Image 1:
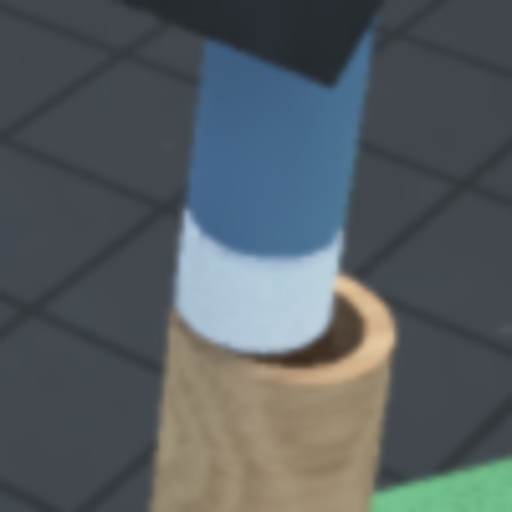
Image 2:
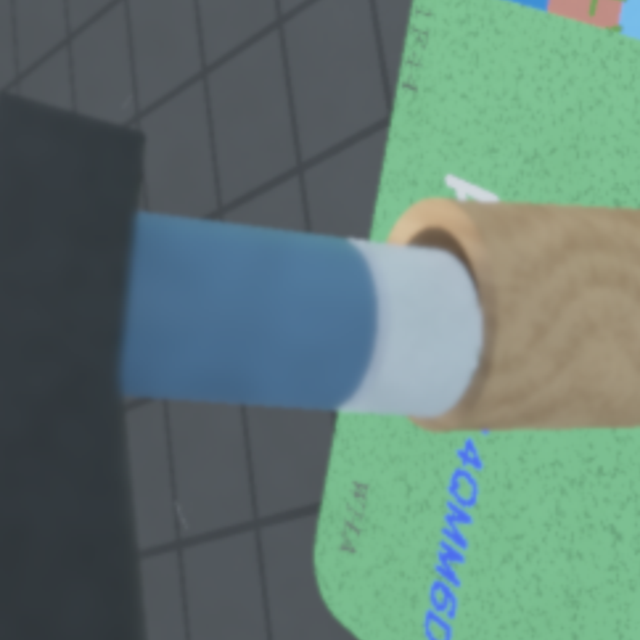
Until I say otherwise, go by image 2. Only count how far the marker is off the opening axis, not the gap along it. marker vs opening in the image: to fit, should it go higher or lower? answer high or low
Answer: high

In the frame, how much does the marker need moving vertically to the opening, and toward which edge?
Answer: 1.5 mm, toward the top edge

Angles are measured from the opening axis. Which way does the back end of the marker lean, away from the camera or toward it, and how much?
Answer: Toward the camera, 3 degrees.

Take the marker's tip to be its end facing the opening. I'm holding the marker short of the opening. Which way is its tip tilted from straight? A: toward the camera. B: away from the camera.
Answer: B

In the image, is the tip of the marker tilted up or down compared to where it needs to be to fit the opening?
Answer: down

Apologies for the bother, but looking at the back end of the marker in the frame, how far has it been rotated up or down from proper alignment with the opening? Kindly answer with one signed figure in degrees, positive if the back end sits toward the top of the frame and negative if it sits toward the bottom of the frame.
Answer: +4°

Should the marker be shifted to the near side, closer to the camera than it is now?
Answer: No

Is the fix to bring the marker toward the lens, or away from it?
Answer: Away from the lens, 2.1 mm.

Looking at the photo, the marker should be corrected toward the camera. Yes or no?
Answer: No
